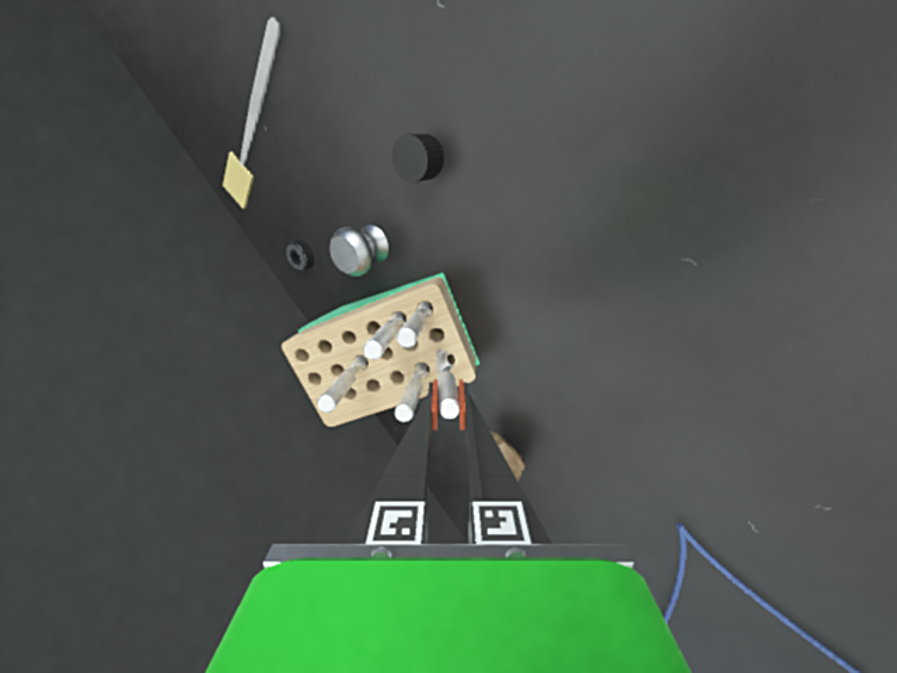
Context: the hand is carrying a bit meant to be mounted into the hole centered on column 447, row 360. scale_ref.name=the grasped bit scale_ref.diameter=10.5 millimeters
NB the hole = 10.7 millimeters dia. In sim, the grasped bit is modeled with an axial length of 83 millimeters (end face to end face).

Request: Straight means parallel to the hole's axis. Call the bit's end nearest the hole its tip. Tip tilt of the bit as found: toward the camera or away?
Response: As found, the tip is tilted 4° away from the camera.
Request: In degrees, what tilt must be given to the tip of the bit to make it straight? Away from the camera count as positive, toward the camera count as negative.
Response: -4°
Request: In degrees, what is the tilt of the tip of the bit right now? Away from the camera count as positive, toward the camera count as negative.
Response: +4°
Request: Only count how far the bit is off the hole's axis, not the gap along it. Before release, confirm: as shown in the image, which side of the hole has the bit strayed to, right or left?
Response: Left
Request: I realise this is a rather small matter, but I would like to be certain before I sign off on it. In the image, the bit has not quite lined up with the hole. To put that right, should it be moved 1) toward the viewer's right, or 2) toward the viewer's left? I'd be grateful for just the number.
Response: 1
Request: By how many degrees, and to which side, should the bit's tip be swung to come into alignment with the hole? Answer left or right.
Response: 8 degrees, right
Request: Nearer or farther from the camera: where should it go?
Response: farther
